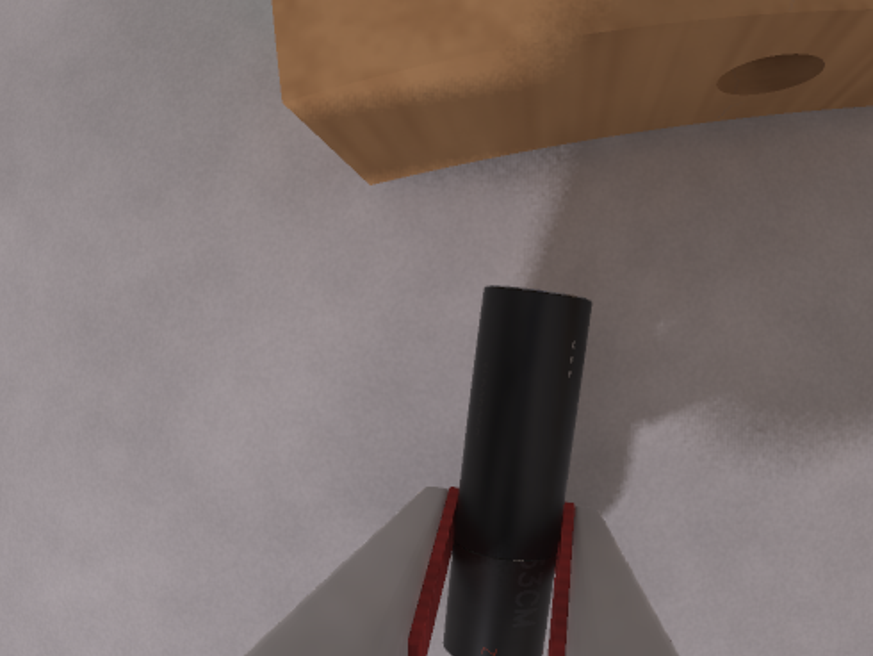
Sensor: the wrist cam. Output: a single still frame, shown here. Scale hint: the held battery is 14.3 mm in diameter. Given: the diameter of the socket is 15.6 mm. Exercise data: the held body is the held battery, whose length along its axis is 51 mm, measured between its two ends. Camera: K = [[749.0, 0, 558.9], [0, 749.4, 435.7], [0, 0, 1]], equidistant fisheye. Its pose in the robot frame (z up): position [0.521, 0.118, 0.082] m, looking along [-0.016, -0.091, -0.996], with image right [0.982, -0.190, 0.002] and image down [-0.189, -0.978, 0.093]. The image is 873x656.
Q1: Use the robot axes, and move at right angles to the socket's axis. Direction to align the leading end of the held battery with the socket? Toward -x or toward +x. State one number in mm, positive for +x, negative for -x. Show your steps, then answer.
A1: Move to the right ≈ 36.7 mm, along [0.98, 0.00, 0.18]
Move away from the viewer ≈ 5.2 mm, along [0.18, 0.00, -0.98]
x: 36.7 × 0.98 + 5.2 × 0.18 = 36.9 mm
=> 36.9
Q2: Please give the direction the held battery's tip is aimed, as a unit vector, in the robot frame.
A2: [0.32, 0.95, 0.05]
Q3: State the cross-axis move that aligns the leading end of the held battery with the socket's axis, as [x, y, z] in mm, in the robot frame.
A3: [37.1, 0.0, 1.5]
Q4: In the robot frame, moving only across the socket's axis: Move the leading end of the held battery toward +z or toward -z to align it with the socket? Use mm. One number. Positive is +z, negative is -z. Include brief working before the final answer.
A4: Move to the right ≈ 36.7 mm, along [0.98, 0.00, 0.18]
Move away from the viewer ≈ 5.2 mm, along [0.18, 0.00, -0.98]
z: 36.7 × 0.18 + 5.2 × -0.98 = 1.5 mm
=> 1.5
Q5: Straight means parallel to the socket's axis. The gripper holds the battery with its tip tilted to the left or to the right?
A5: The tip is tilted to the right.
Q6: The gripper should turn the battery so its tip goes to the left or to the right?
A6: So the tip goes to the left.
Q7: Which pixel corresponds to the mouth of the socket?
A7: x=770, y=75
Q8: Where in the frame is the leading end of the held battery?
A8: x=538, y=292
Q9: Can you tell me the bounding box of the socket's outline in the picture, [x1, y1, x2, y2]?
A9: [716, 53, 824, 94]
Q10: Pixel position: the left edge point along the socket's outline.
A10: x=716, y=84
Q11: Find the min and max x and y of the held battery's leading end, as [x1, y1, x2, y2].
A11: [484, 284, 592, 299]
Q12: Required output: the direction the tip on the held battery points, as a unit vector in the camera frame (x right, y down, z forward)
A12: [0.13, -0.98, -0.14]
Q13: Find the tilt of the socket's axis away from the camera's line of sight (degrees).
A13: 71
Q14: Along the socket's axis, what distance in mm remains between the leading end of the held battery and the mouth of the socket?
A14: 24.5 mm
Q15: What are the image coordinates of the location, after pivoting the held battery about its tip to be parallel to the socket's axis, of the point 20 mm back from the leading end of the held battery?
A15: x=567, y=442
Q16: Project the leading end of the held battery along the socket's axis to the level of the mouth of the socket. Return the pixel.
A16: x=504, y=117
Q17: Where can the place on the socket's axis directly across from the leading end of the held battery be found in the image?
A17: x=811, y=244
